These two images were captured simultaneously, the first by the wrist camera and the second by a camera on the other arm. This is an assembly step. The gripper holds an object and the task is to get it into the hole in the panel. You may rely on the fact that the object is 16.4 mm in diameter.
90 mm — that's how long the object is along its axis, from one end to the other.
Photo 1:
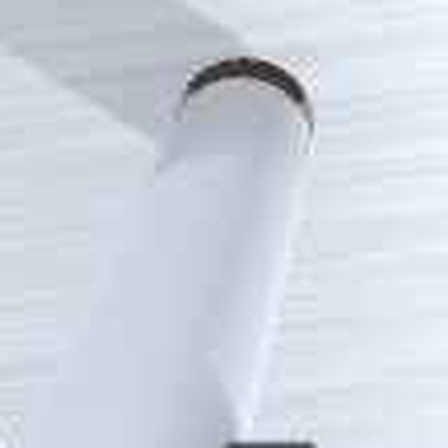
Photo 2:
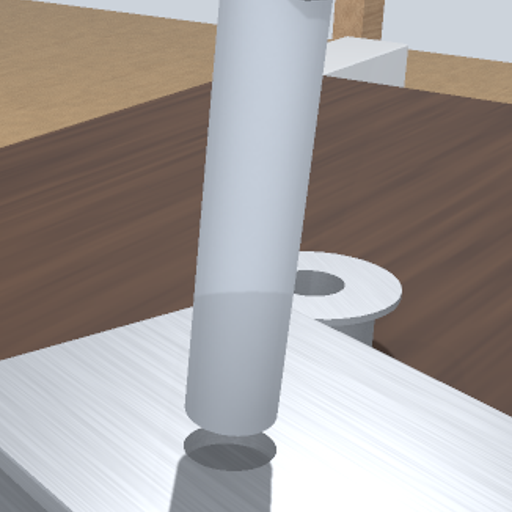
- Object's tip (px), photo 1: (242, 145)
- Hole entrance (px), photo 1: (244, 124)
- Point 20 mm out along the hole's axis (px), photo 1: (239, 185)
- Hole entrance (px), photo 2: (229, 446)
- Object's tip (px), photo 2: (230, 409)
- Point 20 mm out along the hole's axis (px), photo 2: (234, 347)
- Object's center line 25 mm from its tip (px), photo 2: (244, 285)
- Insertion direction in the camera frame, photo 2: [0.02, 0.90, 0.43]
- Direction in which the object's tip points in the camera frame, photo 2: [-0.02, 0.86, 0.51]
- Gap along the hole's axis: 7.7 mm
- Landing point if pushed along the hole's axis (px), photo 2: (229, 446)
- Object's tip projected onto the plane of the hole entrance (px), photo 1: (244, 123)
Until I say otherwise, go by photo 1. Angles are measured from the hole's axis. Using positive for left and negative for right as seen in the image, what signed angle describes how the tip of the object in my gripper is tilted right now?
-6°
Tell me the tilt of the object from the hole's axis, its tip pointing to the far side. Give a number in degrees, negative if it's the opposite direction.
-1
